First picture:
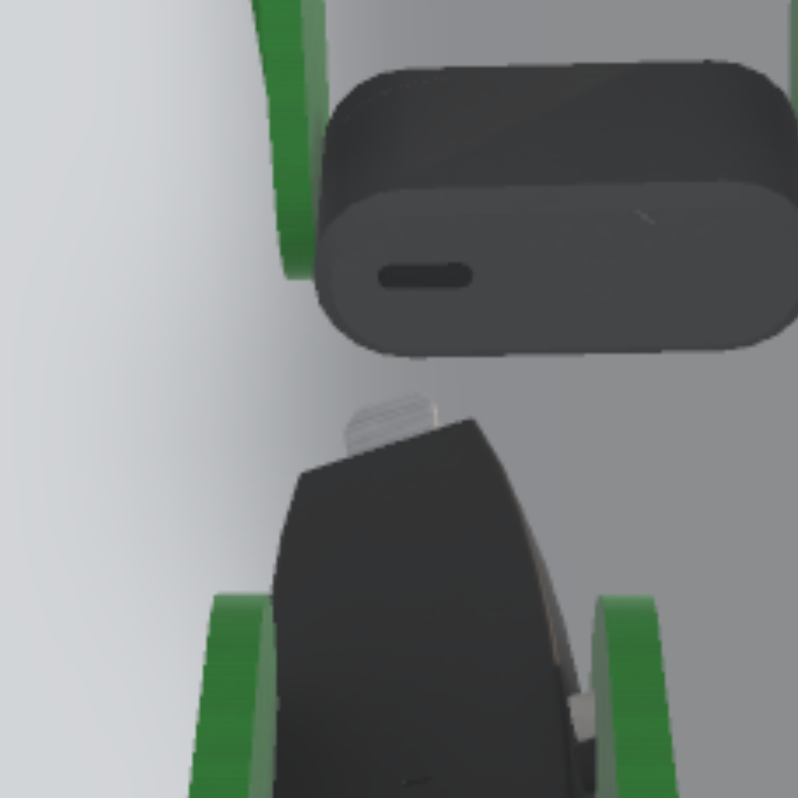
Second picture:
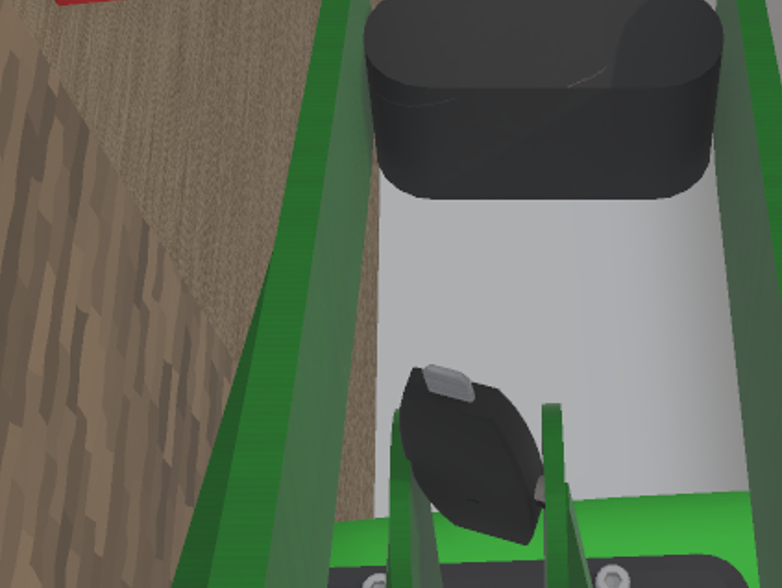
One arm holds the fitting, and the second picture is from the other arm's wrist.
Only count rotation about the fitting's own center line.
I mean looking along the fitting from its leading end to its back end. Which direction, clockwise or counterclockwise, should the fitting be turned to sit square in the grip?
Counterclockwise
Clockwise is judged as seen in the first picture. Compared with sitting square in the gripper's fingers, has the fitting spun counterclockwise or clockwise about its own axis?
Counterclockwise
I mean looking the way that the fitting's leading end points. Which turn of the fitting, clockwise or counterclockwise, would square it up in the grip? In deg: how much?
19 deg clockwise
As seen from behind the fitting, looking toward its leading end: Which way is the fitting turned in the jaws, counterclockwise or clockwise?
Counterclockwise
